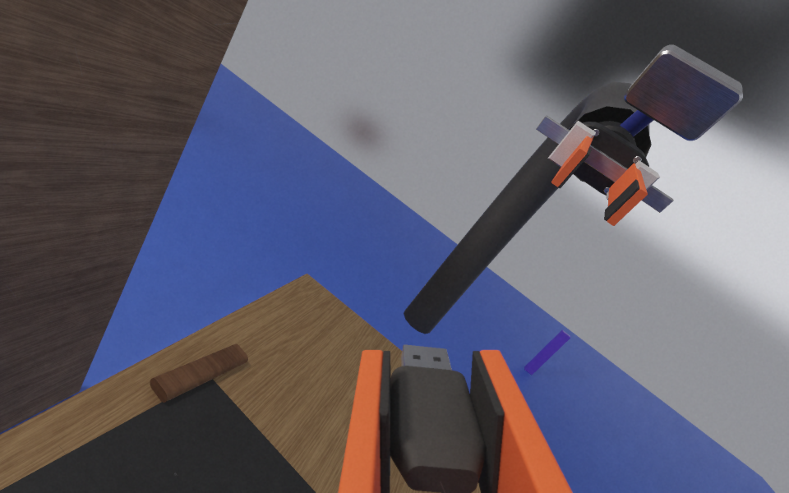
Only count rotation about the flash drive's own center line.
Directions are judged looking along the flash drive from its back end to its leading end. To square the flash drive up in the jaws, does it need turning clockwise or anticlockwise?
Anticlockwise

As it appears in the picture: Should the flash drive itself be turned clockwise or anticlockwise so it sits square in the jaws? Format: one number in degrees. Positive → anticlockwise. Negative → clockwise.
7

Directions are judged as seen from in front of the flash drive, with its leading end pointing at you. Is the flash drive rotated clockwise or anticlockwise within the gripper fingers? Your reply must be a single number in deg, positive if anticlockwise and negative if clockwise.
7

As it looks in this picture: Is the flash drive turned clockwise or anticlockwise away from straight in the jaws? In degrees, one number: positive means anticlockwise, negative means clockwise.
-7
